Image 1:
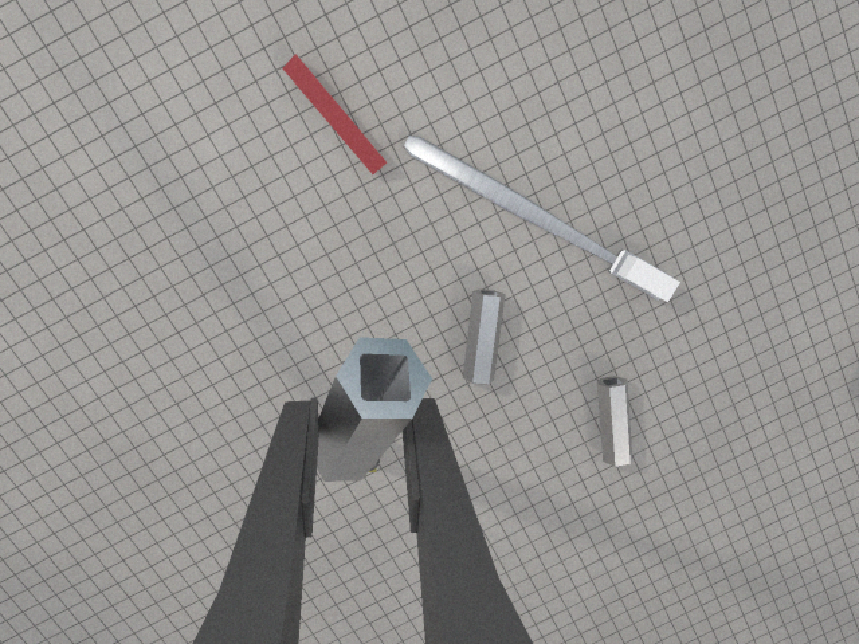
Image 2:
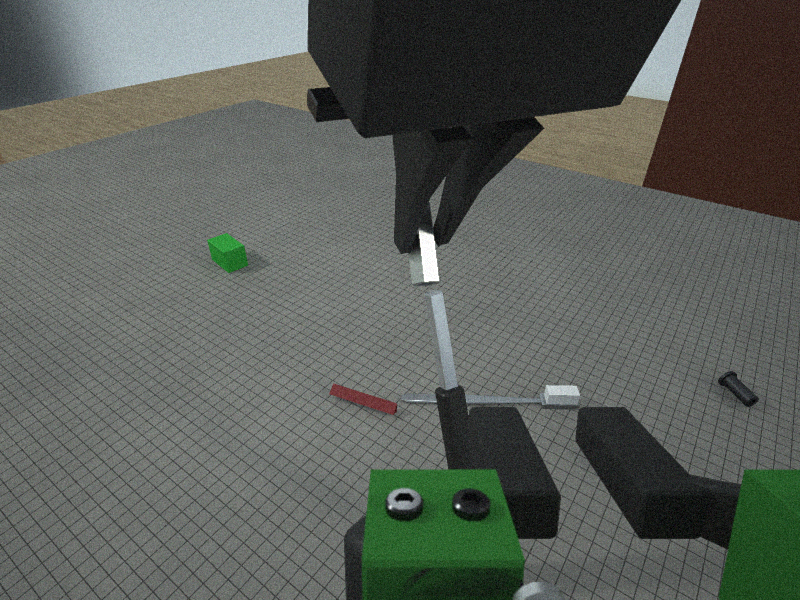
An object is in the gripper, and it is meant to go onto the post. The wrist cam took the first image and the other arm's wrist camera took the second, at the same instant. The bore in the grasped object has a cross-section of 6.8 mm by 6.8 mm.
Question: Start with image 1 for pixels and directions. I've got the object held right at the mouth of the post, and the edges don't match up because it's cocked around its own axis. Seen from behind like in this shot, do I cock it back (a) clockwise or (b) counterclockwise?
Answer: a

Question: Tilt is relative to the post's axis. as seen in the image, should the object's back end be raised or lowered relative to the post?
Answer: it should be lowered.

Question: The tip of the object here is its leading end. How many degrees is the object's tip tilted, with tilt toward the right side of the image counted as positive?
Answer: -10°

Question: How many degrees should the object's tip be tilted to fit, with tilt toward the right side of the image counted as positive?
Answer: 10°

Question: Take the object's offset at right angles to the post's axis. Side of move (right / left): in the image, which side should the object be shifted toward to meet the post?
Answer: Right

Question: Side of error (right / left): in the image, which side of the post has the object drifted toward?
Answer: Left

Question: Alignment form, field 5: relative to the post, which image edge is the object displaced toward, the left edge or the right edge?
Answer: Left edge
